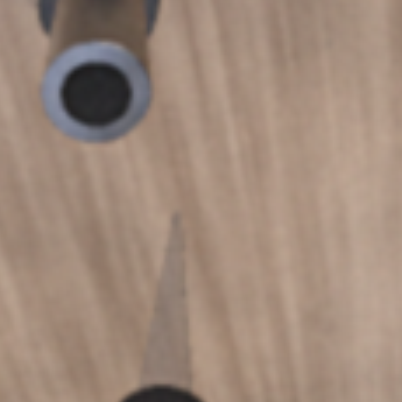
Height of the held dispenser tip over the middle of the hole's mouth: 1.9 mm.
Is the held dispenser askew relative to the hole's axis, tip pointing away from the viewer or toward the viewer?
away

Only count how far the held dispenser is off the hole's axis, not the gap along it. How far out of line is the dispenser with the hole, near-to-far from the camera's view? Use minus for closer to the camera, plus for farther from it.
+22 mm

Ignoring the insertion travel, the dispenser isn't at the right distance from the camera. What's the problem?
It's too far from the camera.

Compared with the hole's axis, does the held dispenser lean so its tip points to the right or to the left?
right

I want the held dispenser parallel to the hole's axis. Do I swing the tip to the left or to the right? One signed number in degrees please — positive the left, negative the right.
5
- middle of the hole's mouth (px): [96, 94]
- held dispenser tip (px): [177, 216]
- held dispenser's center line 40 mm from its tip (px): [167, 354]
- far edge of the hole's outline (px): [98, 127]
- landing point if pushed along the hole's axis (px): [176, 210]
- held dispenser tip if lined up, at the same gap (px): [95, 99]
